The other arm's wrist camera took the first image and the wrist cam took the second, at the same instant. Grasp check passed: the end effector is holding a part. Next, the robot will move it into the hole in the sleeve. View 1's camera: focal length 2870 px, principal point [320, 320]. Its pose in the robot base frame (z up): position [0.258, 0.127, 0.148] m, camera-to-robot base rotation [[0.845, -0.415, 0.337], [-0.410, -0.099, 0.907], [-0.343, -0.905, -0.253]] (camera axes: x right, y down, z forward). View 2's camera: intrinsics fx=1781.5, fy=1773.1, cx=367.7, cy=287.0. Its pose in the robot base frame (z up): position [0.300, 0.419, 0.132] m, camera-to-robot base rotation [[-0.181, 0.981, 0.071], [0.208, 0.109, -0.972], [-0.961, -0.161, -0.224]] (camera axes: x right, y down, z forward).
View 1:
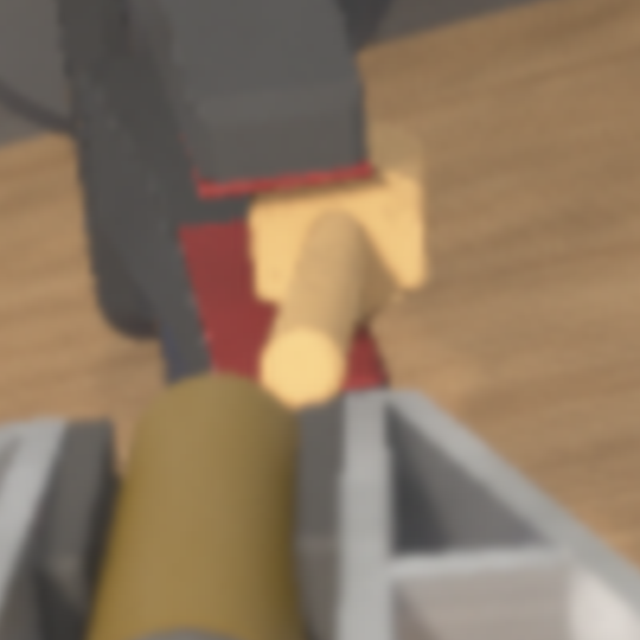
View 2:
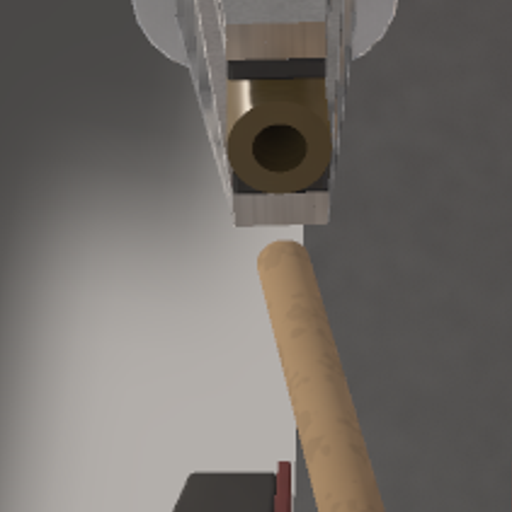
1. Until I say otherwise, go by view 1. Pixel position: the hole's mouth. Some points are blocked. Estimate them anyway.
[219, 460]
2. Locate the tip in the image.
[301, 372]
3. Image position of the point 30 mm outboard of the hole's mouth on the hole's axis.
[239, 286]
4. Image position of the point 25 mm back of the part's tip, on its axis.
[324, 288]
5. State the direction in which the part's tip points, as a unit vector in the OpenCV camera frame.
[-0.05, 0.20, -0.98]
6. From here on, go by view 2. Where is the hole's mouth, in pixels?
[279, 148]
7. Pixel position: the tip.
[282, 258]
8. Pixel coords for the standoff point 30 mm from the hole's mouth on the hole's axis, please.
[289, 335]
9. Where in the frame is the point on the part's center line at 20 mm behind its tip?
[321, 402]
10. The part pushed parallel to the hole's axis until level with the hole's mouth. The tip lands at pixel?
[278, 188]
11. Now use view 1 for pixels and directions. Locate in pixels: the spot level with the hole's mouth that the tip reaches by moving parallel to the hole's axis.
[298, 450]
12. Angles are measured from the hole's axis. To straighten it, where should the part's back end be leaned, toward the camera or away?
It should be leaned toward the camera.
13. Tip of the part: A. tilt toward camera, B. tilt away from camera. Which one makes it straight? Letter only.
B
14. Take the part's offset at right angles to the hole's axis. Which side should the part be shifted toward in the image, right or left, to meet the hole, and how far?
Left, 4.0 mm
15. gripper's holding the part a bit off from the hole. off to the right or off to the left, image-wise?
to the right
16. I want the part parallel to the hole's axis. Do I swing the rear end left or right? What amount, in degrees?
3° left
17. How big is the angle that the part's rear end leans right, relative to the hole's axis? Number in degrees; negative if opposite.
3
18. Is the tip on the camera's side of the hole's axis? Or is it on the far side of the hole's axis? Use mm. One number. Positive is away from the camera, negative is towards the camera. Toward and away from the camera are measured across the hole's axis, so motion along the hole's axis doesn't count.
-0.9
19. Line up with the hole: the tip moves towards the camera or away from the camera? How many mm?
0.9 mm away
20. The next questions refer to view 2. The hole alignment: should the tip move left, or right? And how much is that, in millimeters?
0.3 mm right
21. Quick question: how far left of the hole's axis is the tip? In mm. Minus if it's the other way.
0.3
